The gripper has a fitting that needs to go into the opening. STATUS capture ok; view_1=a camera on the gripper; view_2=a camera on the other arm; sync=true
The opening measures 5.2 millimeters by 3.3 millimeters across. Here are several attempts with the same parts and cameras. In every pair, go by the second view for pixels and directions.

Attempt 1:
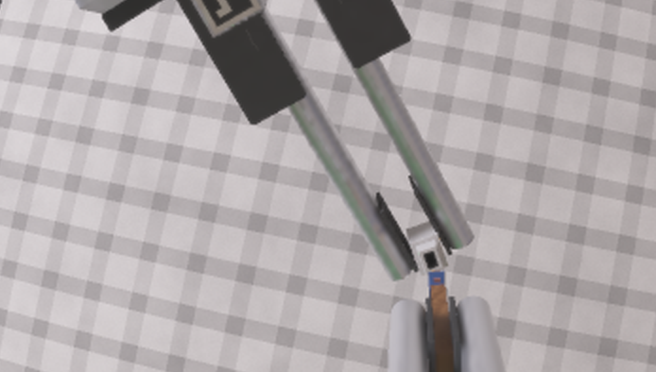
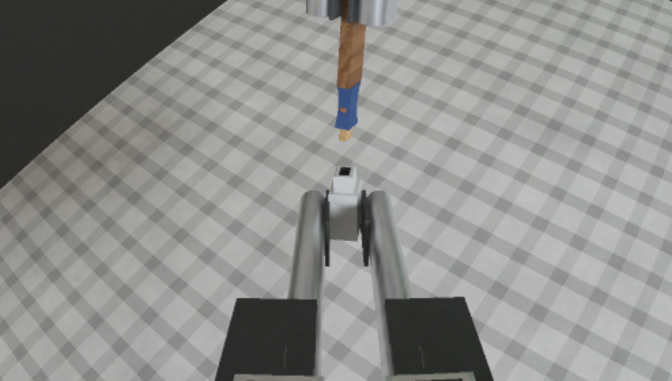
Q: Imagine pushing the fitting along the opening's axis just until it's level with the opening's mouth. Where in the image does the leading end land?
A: [345, 168]

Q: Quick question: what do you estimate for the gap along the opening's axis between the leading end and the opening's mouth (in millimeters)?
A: 11

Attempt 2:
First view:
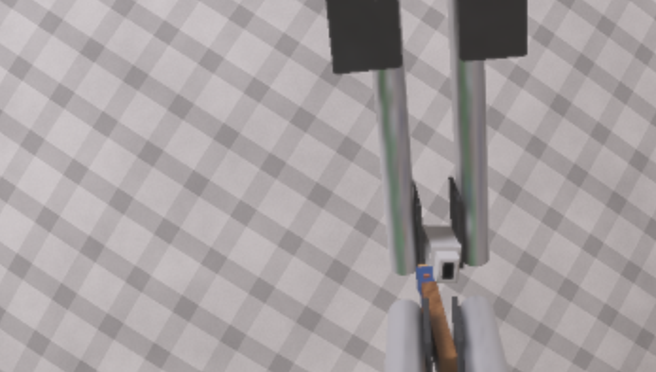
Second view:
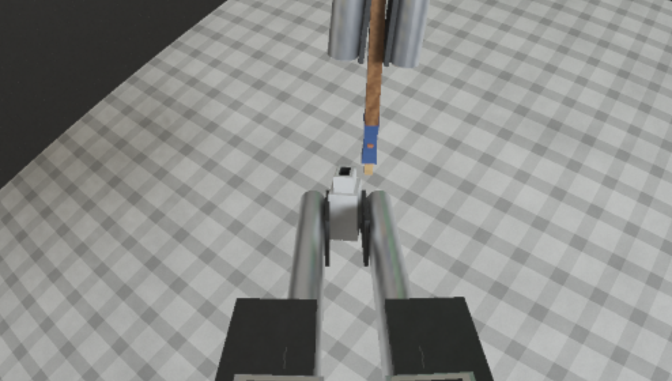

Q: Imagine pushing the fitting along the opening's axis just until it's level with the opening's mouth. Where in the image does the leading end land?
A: [368, 172]

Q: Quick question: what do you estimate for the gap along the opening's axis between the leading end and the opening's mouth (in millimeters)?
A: 1

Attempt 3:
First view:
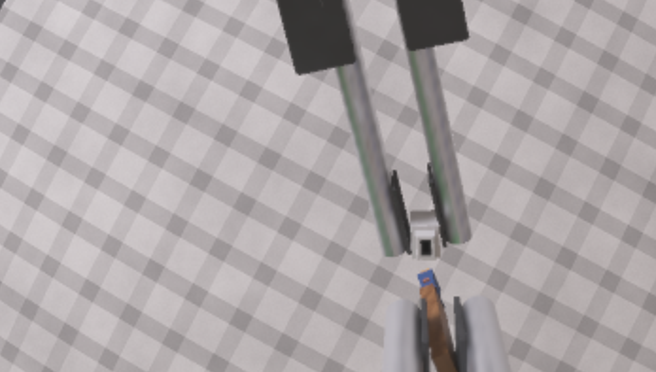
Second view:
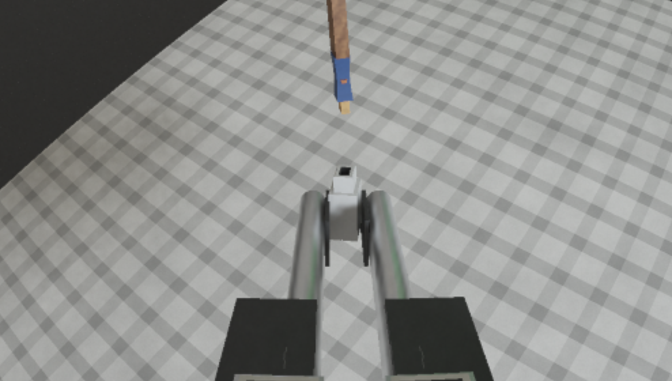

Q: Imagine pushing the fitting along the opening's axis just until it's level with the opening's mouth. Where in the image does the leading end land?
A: [345, 168]

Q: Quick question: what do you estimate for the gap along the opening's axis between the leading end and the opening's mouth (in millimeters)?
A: 20

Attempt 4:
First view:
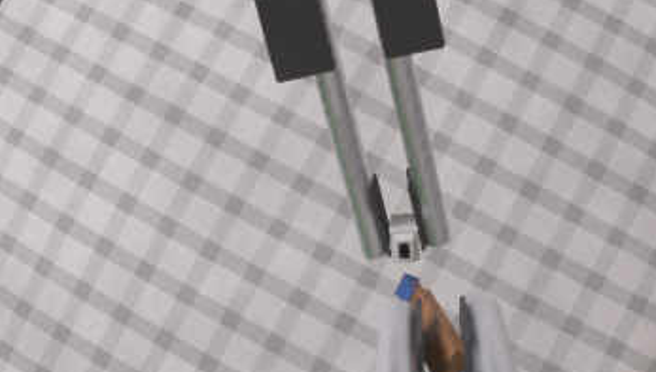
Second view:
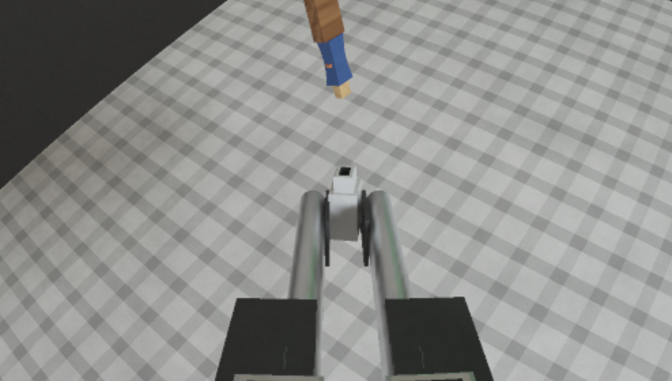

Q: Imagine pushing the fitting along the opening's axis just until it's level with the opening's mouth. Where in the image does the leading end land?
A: [345, 171]

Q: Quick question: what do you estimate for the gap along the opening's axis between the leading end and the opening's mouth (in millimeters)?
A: 27

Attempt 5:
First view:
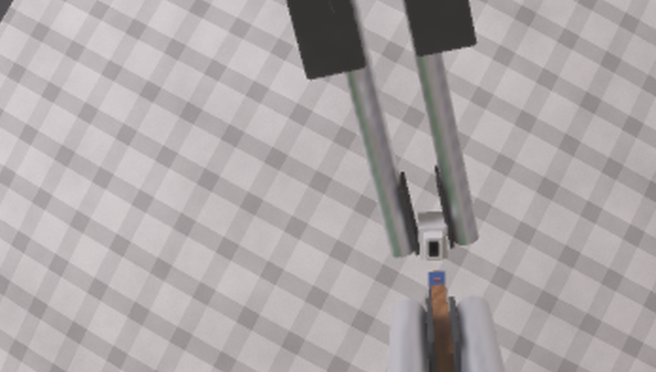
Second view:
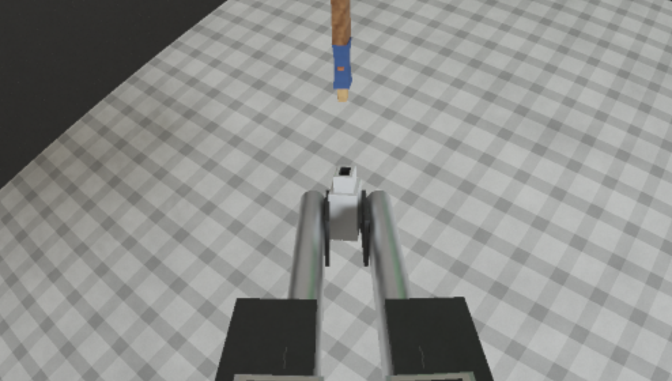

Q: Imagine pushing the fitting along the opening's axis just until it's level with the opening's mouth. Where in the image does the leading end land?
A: [344, 171]

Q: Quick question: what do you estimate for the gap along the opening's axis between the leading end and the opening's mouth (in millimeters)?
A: 25

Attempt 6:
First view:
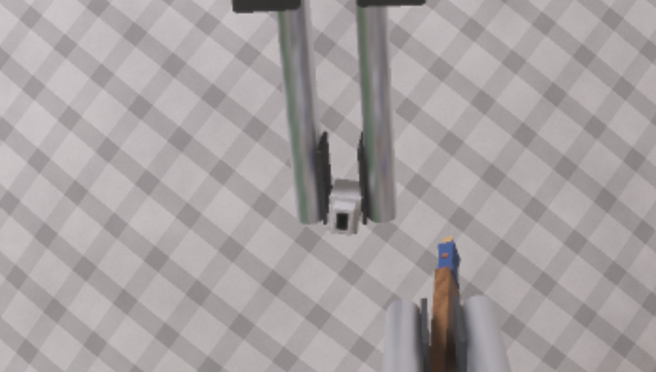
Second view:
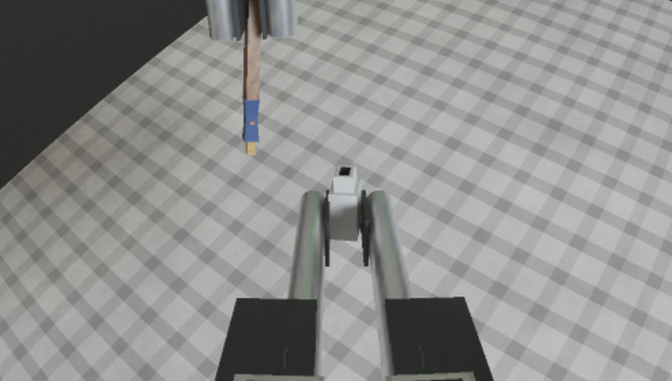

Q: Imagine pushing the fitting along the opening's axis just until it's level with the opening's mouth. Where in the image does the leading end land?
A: [251, 163]

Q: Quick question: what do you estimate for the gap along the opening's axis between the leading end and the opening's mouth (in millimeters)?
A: 4
